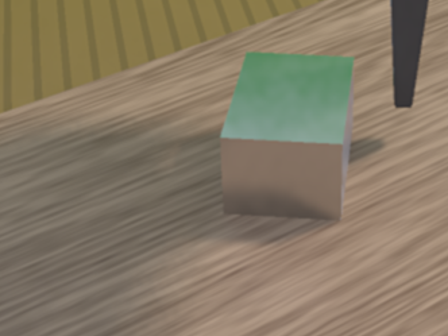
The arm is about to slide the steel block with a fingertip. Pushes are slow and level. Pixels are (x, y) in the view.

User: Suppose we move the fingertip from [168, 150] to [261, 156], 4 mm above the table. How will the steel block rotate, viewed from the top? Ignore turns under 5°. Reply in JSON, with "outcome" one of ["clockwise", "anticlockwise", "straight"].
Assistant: {"outcome": "straight"}

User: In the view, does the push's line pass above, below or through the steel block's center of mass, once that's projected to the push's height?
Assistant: Through it

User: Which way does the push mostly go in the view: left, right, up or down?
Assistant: right
